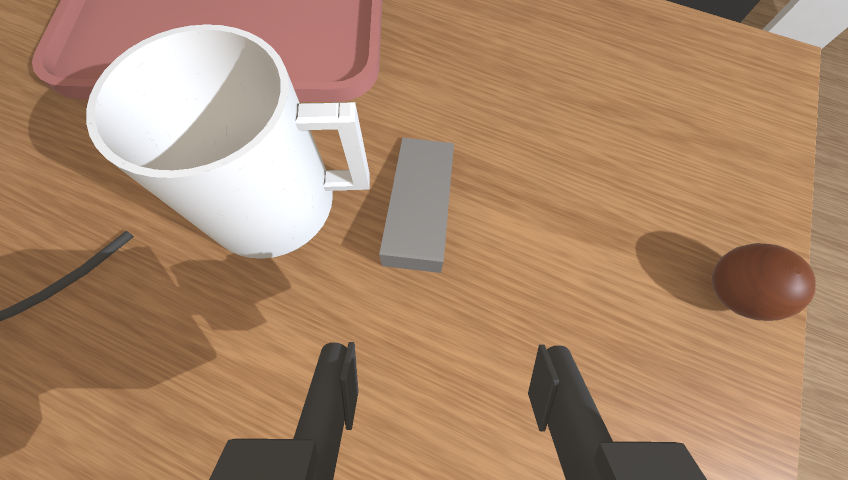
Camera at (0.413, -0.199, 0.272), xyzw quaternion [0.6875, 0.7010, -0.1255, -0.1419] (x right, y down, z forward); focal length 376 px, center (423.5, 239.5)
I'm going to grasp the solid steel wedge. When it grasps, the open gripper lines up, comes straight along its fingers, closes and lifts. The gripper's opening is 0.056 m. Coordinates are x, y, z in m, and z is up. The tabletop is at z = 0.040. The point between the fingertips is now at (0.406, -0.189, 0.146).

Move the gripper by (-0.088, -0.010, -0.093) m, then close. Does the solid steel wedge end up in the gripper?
Yes.

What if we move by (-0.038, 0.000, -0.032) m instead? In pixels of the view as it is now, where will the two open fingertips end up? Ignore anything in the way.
(374, 278) and (502, 280)

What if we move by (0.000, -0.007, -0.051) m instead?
(357, 373) and (484, 374)

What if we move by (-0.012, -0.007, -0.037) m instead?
(355, 342) and (488, 344)

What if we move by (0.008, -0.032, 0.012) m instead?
(231, 393) and (434, 395)

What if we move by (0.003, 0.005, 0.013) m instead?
(368, 376) and (566, 379)

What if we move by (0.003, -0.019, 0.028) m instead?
(260, 372) and (490, 374)

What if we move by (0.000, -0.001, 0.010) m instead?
(347, 365) and (538, 367)
